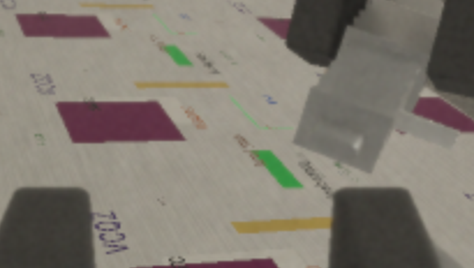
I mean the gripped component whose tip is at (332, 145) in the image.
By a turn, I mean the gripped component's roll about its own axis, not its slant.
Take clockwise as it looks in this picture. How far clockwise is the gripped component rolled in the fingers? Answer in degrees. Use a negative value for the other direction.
10.0
